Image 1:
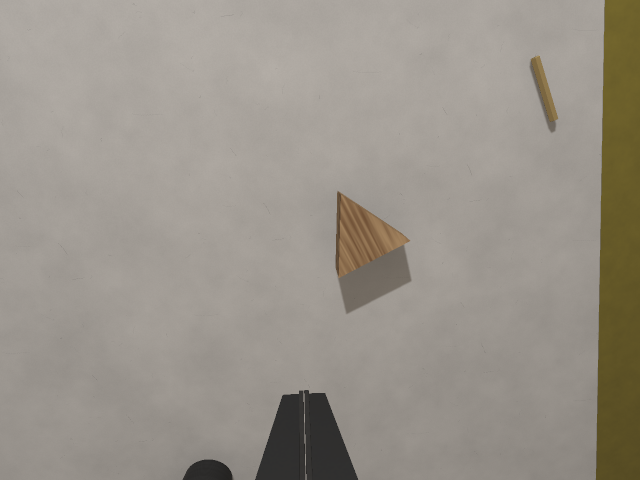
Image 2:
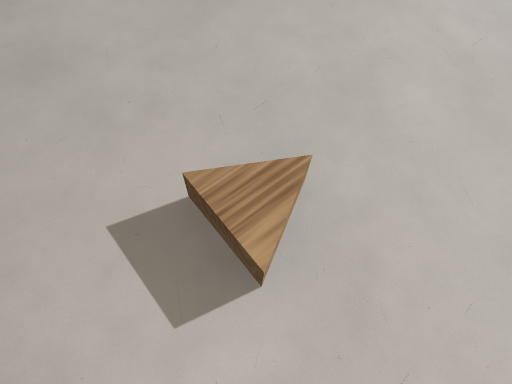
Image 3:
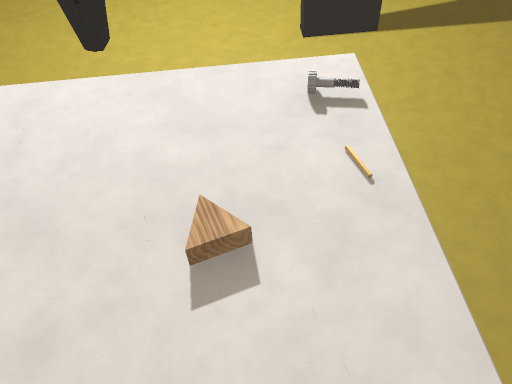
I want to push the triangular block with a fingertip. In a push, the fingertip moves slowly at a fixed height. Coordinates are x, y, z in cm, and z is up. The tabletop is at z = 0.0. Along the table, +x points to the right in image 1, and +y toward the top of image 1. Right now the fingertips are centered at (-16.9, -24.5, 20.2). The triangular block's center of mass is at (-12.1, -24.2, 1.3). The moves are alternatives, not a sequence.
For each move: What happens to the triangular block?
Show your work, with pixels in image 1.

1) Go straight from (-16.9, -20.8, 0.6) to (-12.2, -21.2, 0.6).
Center of mass: (360, 234)
Path: (299, 191) to (359, 195)
Looking along the push, its line passes 2.9 cm left of the center of mass.
Pushing on the left turns it clockwise.
Answer: It slides, and turns clockwise by about 35° (seen from above).

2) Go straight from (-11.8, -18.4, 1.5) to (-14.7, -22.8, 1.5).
Center of mass: (360, 234)
Path: (367, 159) to (328, 218)
Looking along the push, its line passes 2.9 cm right of the center of mass.
Pushing on the right turns it counterclockwise.
Answer: It slides, and turns counterclockwise by about 40° (seen from above).

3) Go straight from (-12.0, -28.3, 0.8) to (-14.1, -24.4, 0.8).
Center of mass: (360, 234)
Path: (359, 282) to (334, 236)
Looking along the push, its line passes 1.9 cm left of the center of mass.
Pushing on the left turns it clockwise.
Answer: It slides, and turns clockwise by about 50° (seen from above).

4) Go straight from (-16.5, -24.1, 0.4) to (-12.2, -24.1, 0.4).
Center of mass: (360, 234)
Path: (304, 231) to (358, 231)
The line of the push goes through the center of mass.
That leaves almost no lever to turn it.
Answer: It slides along with almost no turn.

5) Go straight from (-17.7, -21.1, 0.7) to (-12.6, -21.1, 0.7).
Center of mass: (360, 234)
Path: (289, 195) to (355, 195)
Looking along the push, its line passes 3.0 cm left of the center of mass.
Pushing on the left turns it clockwise.
Answer: It slides, and turns clockwise by about 30° (seen from above).

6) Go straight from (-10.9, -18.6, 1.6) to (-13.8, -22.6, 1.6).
Center of mass: (360, 234)
Path: (380, 162) to (340, 216)
Looking along the push, its line passes 2.3 cm right of the center of mass.
Pushing on the right turns it counterclockwise.
Answer: It slides, and turns counterclockwise by about 30° (seen from above).

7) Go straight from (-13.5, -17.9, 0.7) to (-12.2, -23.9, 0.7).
Center of mass: (360, 234)
Path: (343, 152) to (358, 230)
The line of the push goes through the center of mass.
The fingertip meets that side 46° from head-on, so it slides along it, and the force ends up right of the center of mass.
That turns it counterclockwise.
Answer: It slides, and turns counterclockwise by about 35° (seen from above).

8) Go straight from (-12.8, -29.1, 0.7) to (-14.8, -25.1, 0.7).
Center of mass: (360, 234)
Path: (350, 290) to (325, 245)
Looking along the push, its line passes 2.9 cm left of the center of mass.
Pushing on the left turns it clockwise.
Answer: It slides, and turns clockwise by about 40° (seen from above).
